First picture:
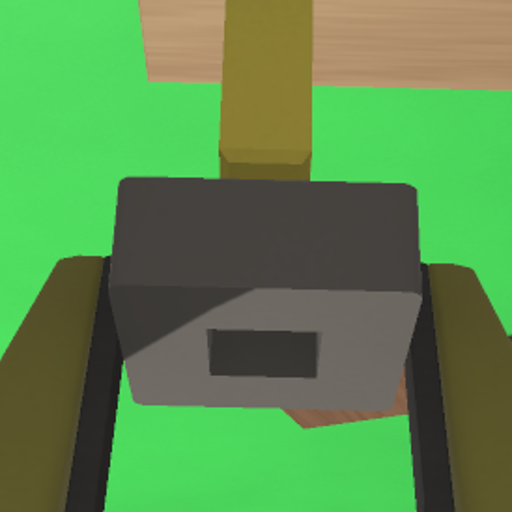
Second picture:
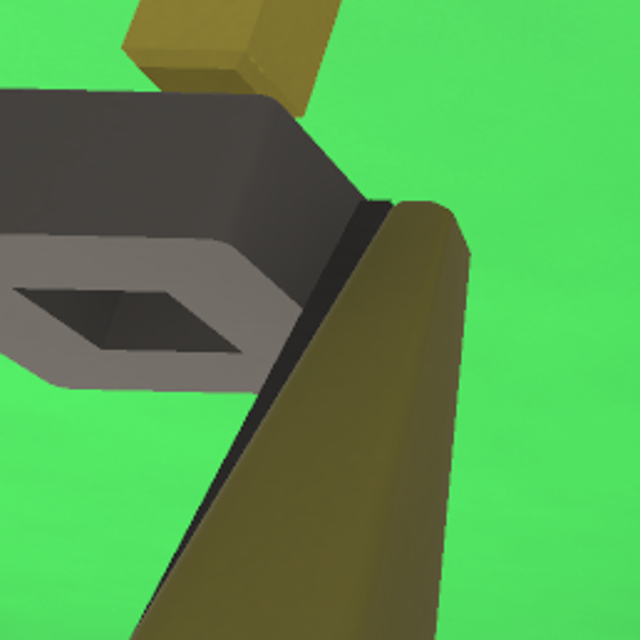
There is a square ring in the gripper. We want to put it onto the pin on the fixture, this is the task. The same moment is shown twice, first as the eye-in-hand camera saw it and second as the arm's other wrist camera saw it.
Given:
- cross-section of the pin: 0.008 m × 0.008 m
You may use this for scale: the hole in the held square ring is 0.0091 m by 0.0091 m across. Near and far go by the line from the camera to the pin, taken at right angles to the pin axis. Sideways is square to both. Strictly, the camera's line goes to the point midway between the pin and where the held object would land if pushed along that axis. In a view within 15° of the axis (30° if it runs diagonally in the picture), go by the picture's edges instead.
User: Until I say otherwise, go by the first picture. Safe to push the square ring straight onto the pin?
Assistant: Yes. It's lined up and straight, so slide it straight on.

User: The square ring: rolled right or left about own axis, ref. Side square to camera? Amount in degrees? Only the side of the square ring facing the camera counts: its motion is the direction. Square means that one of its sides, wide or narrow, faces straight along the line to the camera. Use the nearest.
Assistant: 0 deg
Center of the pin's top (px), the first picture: (264, 183)
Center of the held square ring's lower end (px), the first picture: (266, 251)
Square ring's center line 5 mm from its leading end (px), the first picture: (265, 304)
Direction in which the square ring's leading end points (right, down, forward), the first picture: [0.02, -0.88, 0.47]
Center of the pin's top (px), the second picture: (211, 94)
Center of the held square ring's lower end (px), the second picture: (182, 185)
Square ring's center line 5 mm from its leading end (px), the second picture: (157, 254)
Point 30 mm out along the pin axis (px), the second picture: (52, 533)
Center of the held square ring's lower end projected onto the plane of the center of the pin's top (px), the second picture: (215, 93)
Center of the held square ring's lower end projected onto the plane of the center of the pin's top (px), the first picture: (268, 182)

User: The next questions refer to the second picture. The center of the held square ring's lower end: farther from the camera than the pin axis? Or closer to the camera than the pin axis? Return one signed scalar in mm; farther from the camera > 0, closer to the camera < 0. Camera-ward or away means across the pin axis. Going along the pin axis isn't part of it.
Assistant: -0.2
